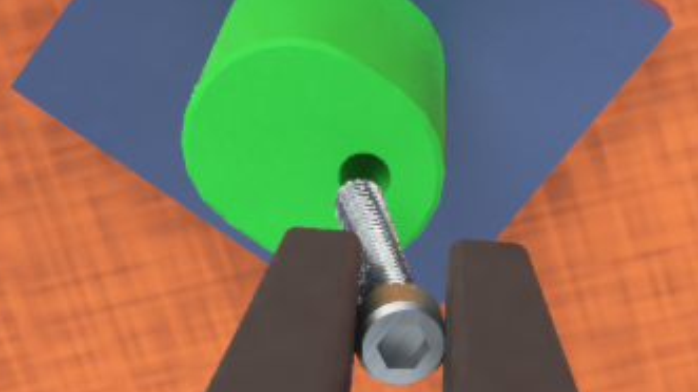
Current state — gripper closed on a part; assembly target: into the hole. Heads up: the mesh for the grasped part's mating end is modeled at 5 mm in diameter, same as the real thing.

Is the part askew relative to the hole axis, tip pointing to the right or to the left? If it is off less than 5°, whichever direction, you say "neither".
Left
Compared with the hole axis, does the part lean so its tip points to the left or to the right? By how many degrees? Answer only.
Left, 11°
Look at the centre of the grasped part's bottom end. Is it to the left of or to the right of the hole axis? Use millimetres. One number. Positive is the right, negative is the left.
0
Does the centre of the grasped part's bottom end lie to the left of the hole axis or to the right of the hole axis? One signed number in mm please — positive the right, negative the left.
0
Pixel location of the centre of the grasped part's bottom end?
[358, 200]
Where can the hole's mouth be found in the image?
[364, 177]
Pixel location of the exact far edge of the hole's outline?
[361, 201]
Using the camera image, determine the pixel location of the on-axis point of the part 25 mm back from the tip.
[398, 330]
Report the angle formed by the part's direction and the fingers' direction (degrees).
11°
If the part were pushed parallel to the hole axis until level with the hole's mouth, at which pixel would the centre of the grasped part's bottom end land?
[361, 183]
